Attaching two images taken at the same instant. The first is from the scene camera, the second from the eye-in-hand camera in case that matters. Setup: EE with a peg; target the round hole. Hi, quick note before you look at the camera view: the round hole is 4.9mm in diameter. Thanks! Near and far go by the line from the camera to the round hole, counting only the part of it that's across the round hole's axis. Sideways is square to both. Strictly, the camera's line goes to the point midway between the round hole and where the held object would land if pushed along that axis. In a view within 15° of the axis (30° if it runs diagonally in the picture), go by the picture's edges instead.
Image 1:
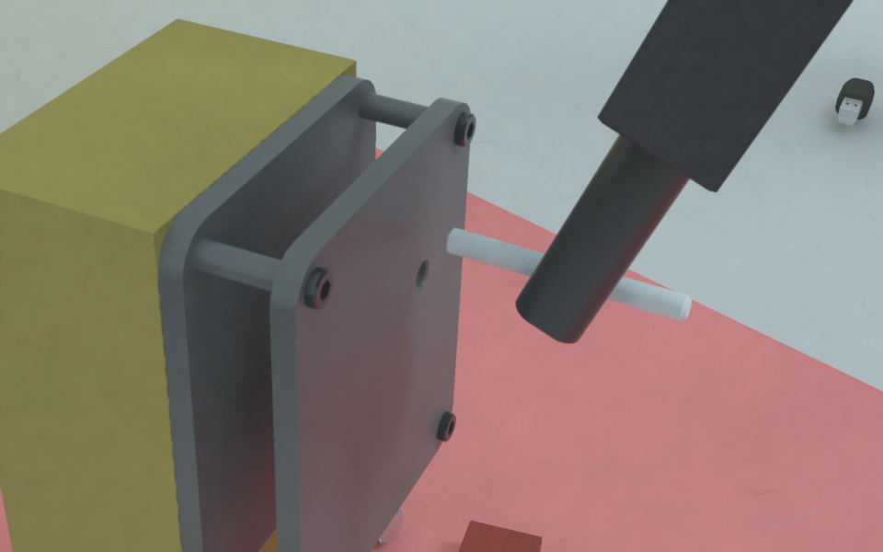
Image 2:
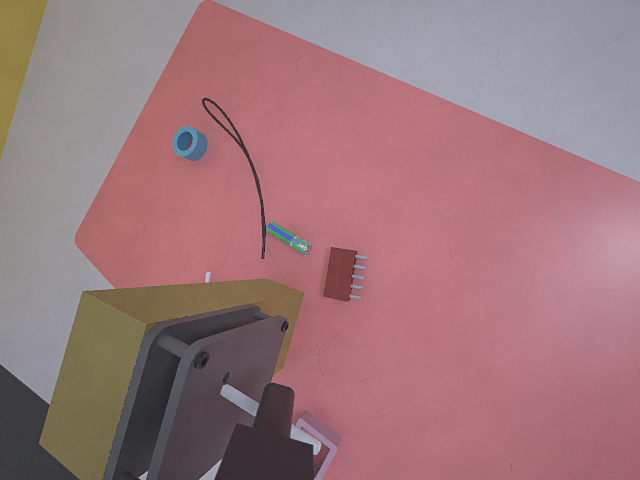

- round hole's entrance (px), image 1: [422, 274]
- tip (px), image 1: [448, 239]
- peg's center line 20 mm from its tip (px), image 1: [551, 269]
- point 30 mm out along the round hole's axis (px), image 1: [577, 318]
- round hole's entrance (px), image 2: [227, 377]
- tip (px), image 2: [222, 388]
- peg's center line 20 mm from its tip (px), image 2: [262, 413]
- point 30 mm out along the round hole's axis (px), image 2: [285, 408]
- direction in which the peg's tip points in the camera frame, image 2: [-0.88, -0.30, 0.38]
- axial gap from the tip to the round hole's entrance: 4.6 mm
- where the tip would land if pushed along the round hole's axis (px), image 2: [214, 383]
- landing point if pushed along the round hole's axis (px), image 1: [425, 232]

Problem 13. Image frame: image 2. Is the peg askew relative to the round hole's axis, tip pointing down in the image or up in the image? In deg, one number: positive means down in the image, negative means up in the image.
-2.6

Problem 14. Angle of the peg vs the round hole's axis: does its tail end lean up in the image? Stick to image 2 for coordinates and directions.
no

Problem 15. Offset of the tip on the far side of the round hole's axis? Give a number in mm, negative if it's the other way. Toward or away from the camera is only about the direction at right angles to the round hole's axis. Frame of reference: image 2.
-7.7
